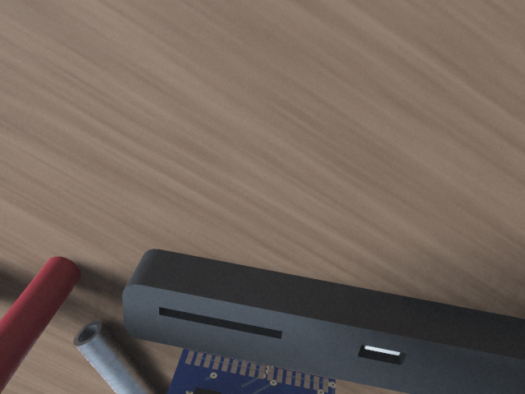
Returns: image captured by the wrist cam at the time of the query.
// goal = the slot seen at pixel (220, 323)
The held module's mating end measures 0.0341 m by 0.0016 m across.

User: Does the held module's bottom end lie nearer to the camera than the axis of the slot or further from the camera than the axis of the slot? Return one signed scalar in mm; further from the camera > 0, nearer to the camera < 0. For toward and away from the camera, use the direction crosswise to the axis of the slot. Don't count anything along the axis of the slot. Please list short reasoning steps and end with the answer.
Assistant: Leading end at [258, 365], slot at [220, 323]
Gap along the axis ≈ 24.5 mm
Pushed straight in, it lands at [272, 289]
Its miss has a component of 44.8 px nearer to the camera
Scale that way ≈ 2.6 px/mm
Offset = 44.8 / 2.6 = 17.2 mm
=> -17.2

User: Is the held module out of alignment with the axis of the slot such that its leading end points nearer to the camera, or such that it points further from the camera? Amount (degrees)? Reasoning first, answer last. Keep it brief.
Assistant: If it were straight, the held module would be seen about 52° from end-on
It's seen about 50° from end-on
Its back end leans 52 - 50 = 2° nearer to the camera, so its leading end points further from the camera
=> 2° further

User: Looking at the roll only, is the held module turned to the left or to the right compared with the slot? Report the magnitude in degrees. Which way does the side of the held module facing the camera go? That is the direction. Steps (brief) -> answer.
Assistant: Across its leading end, its midline runs from [183, 350] to [334, 381]
Matched to the slot, that would run from [183, 350] to [334, 381]
So it's rolled about 0°
=> 0°

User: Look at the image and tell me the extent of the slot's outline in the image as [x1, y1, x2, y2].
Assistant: [159, 306, 282, 339]

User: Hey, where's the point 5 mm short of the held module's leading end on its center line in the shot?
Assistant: [255, 384]

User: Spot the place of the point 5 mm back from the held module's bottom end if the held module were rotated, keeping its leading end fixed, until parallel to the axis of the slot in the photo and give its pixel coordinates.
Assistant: [254, 384]

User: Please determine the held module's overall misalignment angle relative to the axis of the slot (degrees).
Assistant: 2
